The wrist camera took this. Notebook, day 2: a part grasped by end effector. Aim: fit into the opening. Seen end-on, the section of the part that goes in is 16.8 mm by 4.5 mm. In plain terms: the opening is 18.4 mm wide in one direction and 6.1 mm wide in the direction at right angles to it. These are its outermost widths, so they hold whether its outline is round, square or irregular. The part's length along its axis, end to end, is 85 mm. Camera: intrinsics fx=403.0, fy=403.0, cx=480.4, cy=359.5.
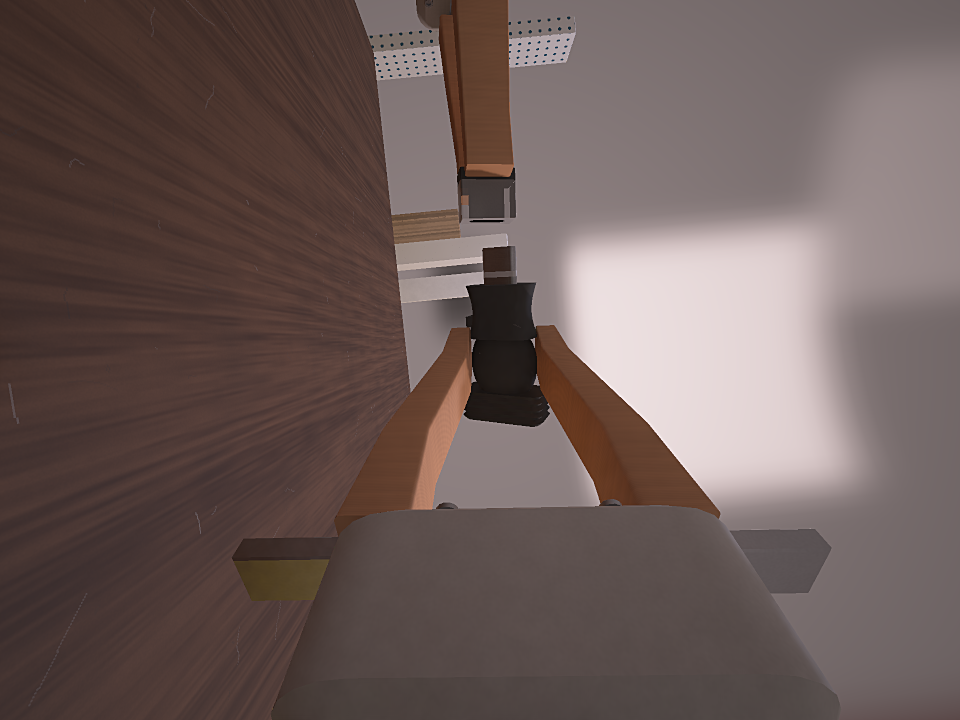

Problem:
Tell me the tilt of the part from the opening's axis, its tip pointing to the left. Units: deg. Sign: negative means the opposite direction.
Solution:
1

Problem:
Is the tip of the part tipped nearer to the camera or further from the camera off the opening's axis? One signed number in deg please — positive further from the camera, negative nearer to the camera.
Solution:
-5

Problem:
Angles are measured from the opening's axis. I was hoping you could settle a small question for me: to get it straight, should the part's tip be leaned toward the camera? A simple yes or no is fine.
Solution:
No

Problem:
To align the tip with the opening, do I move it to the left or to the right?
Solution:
left

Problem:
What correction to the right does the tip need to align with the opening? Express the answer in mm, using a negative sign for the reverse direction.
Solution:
-5.3

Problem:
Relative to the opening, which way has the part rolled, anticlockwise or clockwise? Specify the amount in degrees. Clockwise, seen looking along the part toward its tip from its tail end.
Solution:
anticlockwise, 35°

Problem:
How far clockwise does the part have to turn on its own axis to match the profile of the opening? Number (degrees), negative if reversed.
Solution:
35

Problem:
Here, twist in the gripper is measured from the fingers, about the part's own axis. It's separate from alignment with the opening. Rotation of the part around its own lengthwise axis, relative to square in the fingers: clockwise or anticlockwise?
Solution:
anticlockwise

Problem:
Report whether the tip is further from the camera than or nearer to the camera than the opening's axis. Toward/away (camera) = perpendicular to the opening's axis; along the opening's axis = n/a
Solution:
nearer

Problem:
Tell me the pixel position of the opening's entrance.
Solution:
(487, 221)

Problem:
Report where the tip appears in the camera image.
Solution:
(498, 247)

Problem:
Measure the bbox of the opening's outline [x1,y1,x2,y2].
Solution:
[469, 219, 504, 222]

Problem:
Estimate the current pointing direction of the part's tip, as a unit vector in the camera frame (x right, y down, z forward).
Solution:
[-0.06, -0.97, -0.23]

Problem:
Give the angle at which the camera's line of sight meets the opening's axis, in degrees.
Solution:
79°

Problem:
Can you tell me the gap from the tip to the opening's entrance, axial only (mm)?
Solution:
15.8 mm

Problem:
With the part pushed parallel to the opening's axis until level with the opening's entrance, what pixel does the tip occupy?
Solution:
(497, 212)
